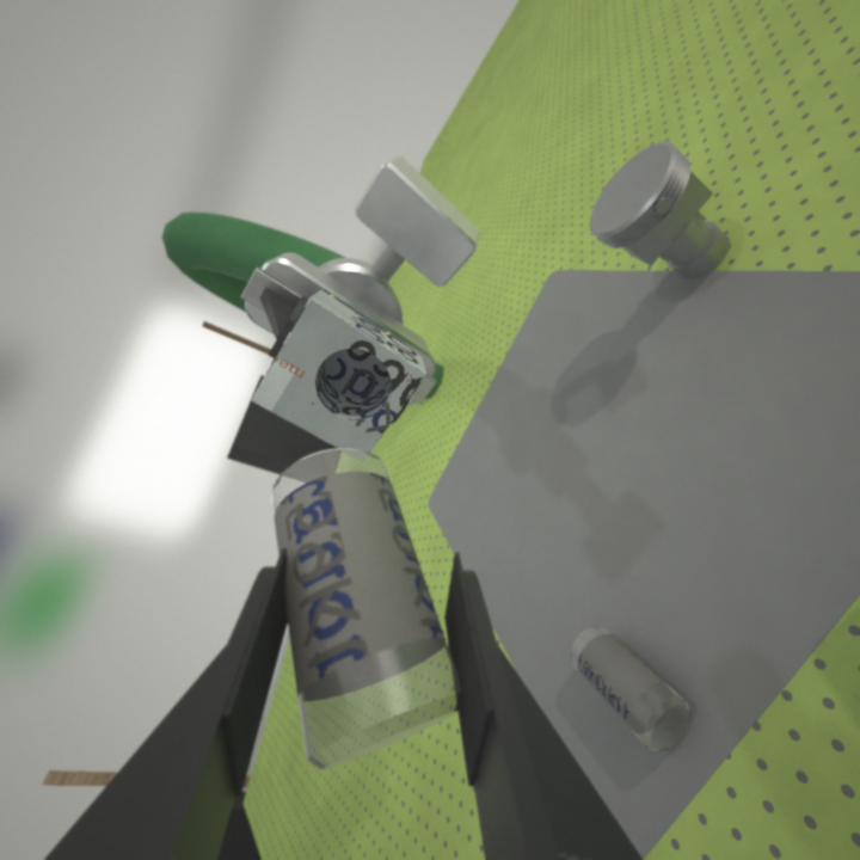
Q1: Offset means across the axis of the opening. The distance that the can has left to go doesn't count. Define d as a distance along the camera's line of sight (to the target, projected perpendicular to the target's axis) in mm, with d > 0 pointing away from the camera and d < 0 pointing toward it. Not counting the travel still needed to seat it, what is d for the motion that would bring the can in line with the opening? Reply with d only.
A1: -3
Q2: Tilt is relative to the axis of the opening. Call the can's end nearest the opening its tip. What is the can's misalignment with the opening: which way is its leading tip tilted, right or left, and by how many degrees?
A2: Left, 22.6 degrees
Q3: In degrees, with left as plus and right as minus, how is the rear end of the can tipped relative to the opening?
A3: -22.6°
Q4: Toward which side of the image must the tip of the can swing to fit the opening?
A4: Right
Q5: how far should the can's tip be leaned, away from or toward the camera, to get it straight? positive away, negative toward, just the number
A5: +21.4°
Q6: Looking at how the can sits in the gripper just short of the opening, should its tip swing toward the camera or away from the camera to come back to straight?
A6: Its tip should swing 21.4° away from the camera.
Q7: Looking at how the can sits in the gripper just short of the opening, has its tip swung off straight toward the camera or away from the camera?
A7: Its tip has swung 21.4° toward the camera.
